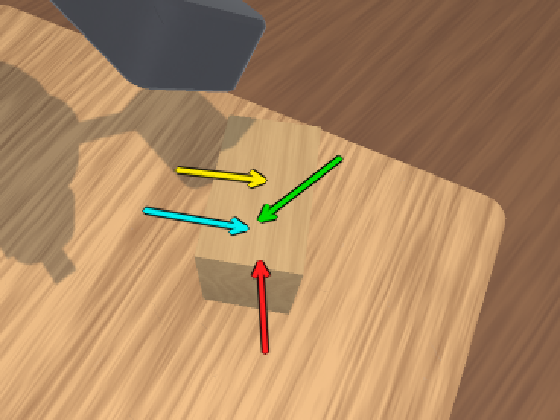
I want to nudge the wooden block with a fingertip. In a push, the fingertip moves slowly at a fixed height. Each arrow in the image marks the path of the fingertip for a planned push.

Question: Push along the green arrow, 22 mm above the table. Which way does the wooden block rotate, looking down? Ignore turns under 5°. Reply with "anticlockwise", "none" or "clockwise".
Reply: anticlockwise
